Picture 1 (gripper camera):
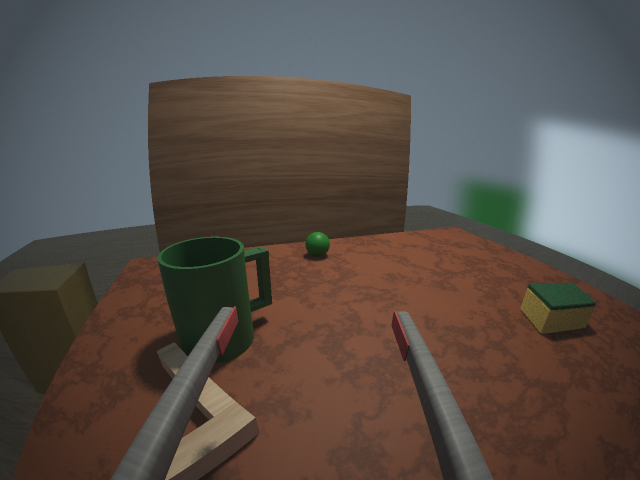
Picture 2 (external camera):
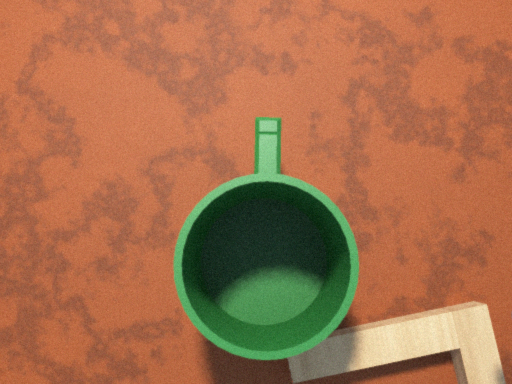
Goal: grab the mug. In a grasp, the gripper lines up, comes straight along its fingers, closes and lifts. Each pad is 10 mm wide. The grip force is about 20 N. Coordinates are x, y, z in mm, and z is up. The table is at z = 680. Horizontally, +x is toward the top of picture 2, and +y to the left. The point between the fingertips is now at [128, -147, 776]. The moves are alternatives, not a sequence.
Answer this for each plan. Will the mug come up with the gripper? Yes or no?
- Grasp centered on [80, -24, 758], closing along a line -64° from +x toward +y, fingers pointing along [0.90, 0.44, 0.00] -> No
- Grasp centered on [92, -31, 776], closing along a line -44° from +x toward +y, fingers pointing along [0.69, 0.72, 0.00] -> No
